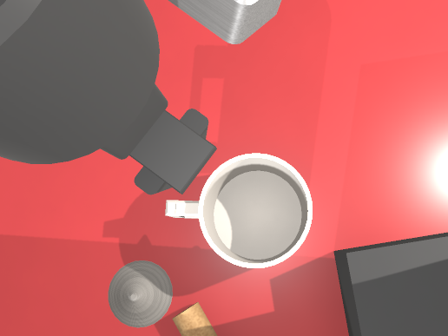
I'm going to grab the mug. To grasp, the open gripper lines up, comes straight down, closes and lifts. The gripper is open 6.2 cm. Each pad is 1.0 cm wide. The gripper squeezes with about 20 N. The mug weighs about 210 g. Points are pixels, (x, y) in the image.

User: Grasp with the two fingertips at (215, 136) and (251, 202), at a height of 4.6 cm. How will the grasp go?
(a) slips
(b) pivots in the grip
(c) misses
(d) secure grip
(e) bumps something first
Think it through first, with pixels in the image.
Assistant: Way in: clear.
The fingers overlap it by 3.0 cm from their tips.
Width at the pads: 0.3 cm
Once gripped, the pads press on it about 5° from head-on.
Weight: about 210 g
Center of mass: (250, 212), 3.8 cm horizontally from the middle of where it's gripped
The pads can hold that.
Answer: d
